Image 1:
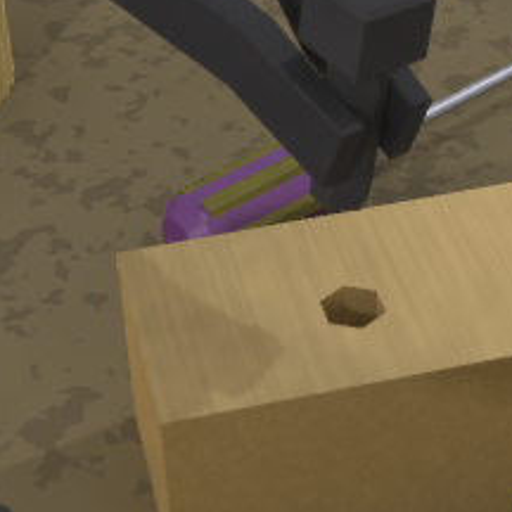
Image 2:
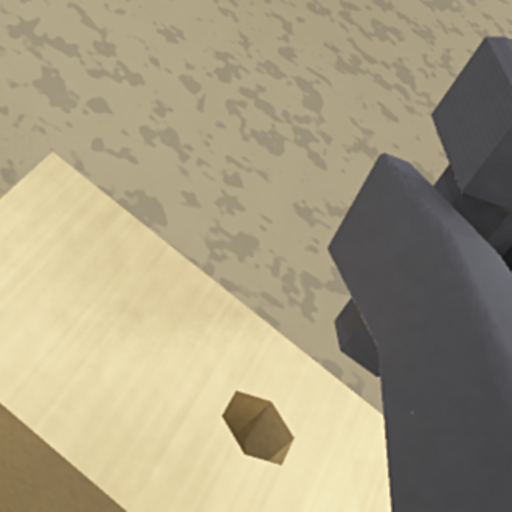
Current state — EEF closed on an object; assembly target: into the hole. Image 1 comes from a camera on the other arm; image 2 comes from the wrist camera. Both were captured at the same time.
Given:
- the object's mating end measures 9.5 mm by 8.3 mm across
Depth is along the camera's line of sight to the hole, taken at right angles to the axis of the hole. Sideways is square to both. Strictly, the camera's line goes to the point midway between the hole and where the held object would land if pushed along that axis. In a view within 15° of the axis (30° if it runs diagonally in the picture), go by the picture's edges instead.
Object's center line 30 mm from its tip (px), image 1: (364, 30)
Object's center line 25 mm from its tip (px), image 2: (494, 186)
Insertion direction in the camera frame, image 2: [-0.40, 0.67, 0.63]
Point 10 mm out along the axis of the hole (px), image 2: (302, 387)
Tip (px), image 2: (369, 346)
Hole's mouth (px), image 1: (352, 306)
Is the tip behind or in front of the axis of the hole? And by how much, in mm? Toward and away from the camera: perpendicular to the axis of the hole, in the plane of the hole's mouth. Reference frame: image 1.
Behind, 0.8 mm
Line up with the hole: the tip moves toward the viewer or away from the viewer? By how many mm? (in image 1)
Toward, 0.8 mm
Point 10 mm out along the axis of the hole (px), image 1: (351, 258)
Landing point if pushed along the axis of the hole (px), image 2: (264, 440)
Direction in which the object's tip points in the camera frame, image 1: [-0.09, 0.81, 0.58]
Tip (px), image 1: (339, 194)
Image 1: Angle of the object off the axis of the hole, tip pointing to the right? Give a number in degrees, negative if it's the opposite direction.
-8
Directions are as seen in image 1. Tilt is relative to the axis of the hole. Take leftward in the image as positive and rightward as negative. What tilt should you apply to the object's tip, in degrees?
-8°
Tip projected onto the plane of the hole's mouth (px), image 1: (342, 303)
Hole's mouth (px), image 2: (258, 427)
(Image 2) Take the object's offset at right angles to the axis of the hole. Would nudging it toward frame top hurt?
No
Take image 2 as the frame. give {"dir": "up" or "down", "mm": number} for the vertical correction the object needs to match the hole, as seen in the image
{"dir": "up", "mm": 1.6}
